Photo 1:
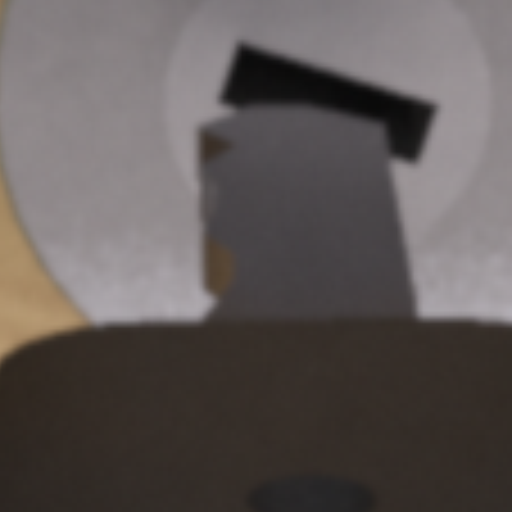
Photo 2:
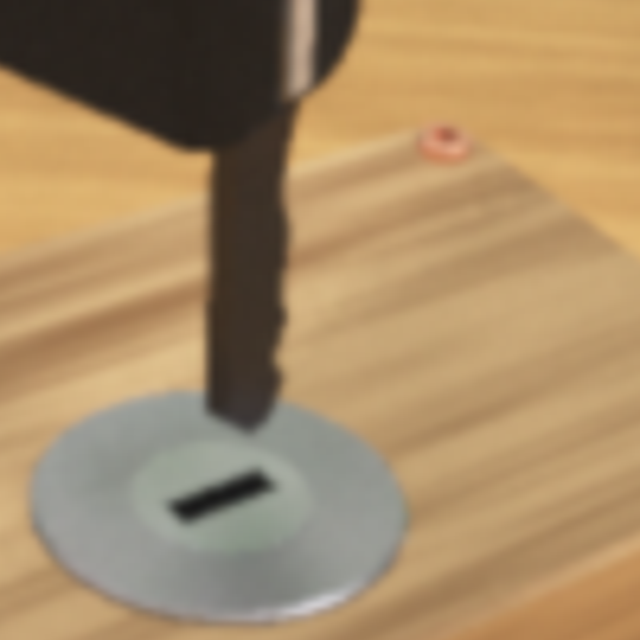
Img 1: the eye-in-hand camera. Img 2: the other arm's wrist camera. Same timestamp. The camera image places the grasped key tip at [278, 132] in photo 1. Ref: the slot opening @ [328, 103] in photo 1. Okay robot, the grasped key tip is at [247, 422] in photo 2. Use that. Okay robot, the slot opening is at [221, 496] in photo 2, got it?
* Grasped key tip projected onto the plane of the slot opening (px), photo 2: [244, 487]
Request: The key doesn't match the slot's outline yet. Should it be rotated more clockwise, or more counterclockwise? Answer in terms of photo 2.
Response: It should be rotated more clockwise.
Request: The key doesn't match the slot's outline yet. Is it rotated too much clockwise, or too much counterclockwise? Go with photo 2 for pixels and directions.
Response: It's rotated too much counterclockwise.
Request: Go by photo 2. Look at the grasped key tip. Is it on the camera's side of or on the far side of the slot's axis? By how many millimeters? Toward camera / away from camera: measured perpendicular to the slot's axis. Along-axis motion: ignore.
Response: 1 mm to the far side
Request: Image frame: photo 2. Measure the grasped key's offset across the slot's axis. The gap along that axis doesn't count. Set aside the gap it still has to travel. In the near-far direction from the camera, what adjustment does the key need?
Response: Move it nearer the camera.
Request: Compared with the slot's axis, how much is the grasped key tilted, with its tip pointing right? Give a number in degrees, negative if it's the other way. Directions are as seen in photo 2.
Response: -0.1
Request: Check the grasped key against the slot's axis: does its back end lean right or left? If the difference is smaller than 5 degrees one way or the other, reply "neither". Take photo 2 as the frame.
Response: neither
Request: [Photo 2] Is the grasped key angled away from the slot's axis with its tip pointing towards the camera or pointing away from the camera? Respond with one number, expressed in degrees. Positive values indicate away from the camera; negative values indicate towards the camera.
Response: 2.2
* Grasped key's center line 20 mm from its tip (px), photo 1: [290, 279]
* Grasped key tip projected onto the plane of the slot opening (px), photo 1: [279, 88]
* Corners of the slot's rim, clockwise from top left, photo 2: [162, 505], [257, 468], [280, 488], [185, 525]
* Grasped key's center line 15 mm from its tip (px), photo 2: [253, 269]
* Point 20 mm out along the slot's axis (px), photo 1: [330, 249]
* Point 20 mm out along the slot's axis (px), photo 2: [228, 292]
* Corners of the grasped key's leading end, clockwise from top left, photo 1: [247, 107], [309, 106], [309, 158], [248, 159]
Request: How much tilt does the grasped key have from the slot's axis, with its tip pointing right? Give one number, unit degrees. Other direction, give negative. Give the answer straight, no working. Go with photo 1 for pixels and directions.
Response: -1.7
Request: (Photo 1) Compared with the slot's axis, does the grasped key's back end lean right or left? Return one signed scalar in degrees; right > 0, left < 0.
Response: 1.7
